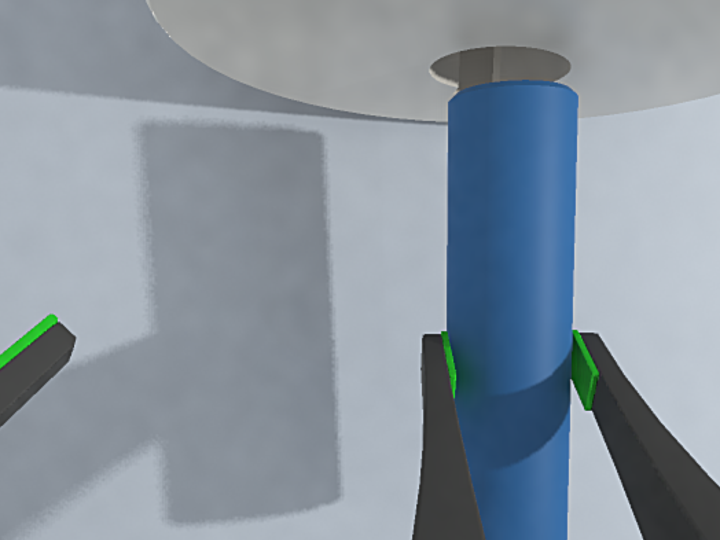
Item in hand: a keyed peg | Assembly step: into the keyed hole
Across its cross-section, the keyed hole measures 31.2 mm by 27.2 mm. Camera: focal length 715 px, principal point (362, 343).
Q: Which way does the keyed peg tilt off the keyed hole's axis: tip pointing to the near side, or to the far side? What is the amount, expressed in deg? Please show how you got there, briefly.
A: If it were straight, the keyed peg would be seen about 74° from end-on
It's seen about 77° from end-on
Its rear end leans 77 - 74 = 3° to the far side, so its tip points to the near side
So: 3° to the near side
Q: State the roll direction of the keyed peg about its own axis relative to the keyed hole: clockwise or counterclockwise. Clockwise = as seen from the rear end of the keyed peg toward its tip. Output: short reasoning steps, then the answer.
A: Across its tip, its midline runs from (455, 95) to (569, 94)
Matched to the keyed hole, that would run from (456, 93) to (566, 96)
So it's rolled about 9° counterclockwise
So: Counterclockwise
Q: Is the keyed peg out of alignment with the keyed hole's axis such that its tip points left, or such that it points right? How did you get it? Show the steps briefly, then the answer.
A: Tip at (512, 95)
50 mm back along its center line: (507, 352)
If it were straight, that would be at (500, 353)
The difference has a component of 7.5 px right
At about 5.13 px/mm, that's 7.5 / 5.13 = 1.5 mm
Its rear end leans asin(1.5 / 50) = 2° that way, so its tip points left
So: Left
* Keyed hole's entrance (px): (498, 70)
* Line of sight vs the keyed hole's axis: 73°
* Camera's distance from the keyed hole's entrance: 15.2 cm
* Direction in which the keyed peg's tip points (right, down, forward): [0.00, -0.99, -0.10]
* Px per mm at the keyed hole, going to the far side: 1.6
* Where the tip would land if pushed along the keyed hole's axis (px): (513, 66)
